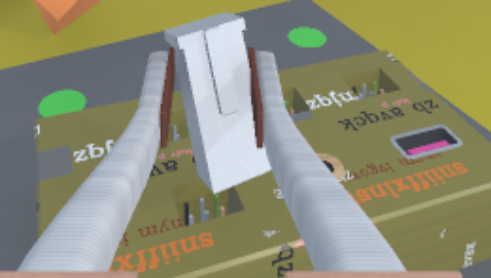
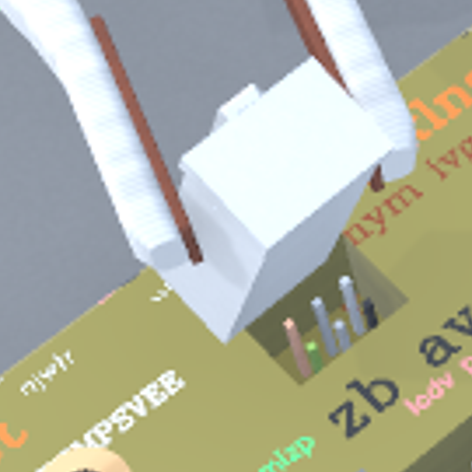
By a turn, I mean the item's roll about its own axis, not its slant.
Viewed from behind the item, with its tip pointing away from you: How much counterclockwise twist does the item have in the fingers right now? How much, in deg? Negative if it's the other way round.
20.0
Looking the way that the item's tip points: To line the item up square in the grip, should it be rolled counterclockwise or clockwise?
clockwise
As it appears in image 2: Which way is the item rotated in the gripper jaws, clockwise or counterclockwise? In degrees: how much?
counterclockwise, 20.0°
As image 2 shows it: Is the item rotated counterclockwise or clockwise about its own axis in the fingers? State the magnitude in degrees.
counterclockwise, 20.0°
